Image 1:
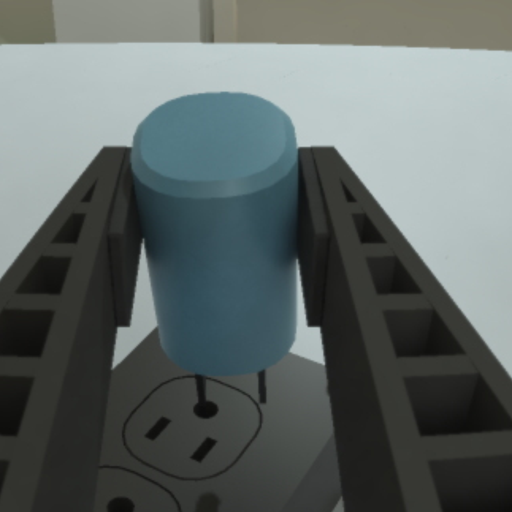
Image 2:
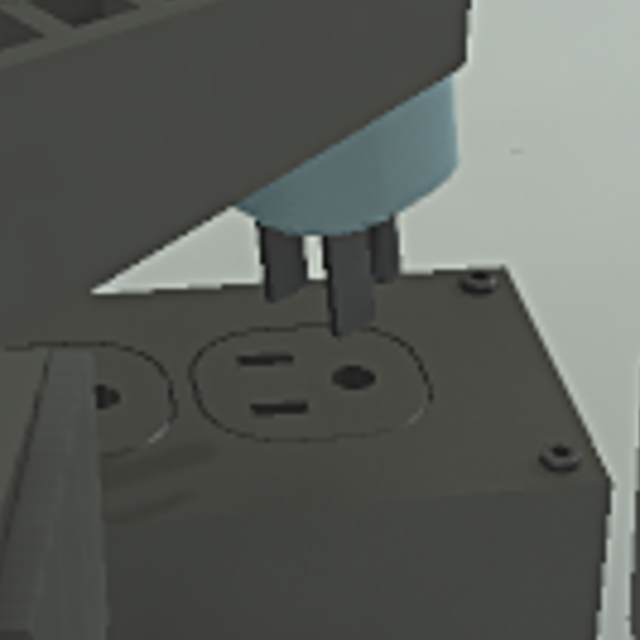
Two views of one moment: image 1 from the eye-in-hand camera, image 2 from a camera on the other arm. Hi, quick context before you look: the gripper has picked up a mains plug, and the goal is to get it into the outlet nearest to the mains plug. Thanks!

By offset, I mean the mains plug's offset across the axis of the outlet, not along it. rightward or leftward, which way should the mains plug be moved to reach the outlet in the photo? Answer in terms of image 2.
leftward
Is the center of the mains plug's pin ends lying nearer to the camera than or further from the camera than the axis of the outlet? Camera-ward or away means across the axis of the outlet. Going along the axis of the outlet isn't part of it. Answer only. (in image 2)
nearer
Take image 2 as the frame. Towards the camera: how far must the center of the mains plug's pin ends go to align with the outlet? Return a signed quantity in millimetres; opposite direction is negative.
-8
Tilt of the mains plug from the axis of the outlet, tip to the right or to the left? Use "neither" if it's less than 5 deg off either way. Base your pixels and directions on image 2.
right
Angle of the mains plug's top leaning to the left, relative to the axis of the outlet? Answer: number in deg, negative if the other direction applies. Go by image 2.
7
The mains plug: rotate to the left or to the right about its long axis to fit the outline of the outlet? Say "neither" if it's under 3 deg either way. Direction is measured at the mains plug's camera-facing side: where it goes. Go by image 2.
left
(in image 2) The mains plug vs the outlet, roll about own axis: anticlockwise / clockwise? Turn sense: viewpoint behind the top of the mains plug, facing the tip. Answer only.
anticlockwise
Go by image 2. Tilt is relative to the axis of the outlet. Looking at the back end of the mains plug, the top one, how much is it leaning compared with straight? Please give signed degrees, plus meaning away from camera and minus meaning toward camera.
-3°
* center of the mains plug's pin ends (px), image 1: x=232, y=375
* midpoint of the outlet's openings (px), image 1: x=192, y=424
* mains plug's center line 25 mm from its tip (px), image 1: x=225, y=297
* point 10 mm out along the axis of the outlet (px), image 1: x=190, y=396
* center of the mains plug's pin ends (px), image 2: x=350, y=294
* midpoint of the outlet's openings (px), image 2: x=310, y=381
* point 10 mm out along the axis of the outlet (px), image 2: x=311, y=316
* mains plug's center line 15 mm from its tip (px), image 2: x=339, y=193
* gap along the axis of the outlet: 18 mm
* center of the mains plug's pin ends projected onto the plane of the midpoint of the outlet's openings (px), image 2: x=346, y=414
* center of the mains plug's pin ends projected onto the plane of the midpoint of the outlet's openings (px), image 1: x=232, y=430
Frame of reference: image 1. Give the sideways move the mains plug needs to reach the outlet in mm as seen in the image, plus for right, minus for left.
-9 mm
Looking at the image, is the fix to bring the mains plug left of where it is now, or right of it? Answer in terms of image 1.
The fix is to bring it left.
